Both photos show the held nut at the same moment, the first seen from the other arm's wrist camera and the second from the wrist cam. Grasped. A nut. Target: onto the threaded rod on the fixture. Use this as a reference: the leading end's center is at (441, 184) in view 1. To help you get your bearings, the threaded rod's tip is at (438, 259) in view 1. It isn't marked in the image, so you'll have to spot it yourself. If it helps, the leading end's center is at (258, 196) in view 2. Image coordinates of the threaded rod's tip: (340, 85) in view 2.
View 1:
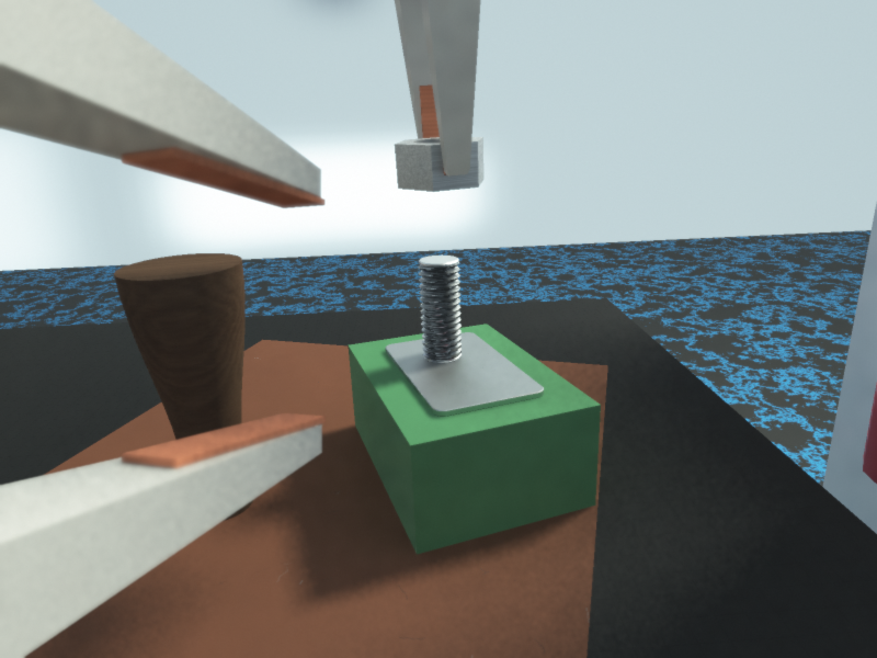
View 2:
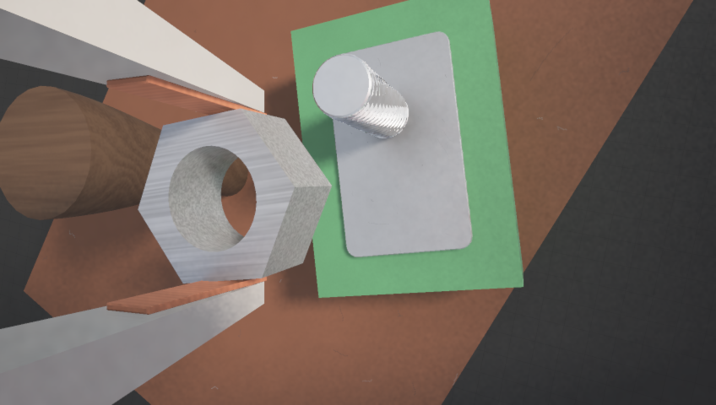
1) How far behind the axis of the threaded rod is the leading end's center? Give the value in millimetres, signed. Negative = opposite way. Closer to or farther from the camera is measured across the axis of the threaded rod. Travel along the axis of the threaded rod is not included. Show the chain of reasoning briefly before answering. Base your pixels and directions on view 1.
View 1: leading end at (441, 184), threaded rod at (438, 259)
View 2: leading end at (258, 196), threaded rod at (340, 85)
Let g be the gap along the axis, d the offset away from view 1's camera, and s the offset to the right in view 1
s ≈ 3.0 mm
In view 1 it looks 35.7 mm out along the axis: 0.98 g + 0.22 d = 35.7
In view 2 it looks 36.9 mm across the axis (down is positive): -0.93 d - 0.37 s = 36.9
Solving: g = 45.6 mm, d = -40.9 mm
Answer: -40.9

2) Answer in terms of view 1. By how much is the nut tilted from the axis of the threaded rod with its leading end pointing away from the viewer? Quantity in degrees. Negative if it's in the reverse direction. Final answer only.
3

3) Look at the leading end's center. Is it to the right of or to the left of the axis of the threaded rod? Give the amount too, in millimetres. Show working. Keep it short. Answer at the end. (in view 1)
Leading end at (441, 184), threaded rod at (438, 259)
Gap along the axis ≈ 45.7 mm
Pushed straight on, it lands at (444, 276)
Its miss has a component of 5.6 px to the right
Scale that way ≈ 1.86 px/mm
Offset = 5.6 / 1.86 = 3.0 mm
Answer: right, 3.0 mm
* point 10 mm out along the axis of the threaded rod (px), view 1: (438, 241)
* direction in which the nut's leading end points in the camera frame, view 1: [0.05, 0.93, 0.36]
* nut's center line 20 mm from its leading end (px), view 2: (211, 199)
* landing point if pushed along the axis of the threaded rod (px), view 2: (324, 197)

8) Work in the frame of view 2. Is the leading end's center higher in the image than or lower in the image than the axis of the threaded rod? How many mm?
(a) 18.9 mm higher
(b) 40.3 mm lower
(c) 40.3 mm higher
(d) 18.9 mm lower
b

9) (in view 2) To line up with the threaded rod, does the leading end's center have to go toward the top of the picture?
yes

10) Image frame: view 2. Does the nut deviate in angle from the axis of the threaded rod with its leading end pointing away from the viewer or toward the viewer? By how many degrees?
0°

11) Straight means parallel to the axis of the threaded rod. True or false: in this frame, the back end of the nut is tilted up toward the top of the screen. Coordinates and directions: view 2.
False

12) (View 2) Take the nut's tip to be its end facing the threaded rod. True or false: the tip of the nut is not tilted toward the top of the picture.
False
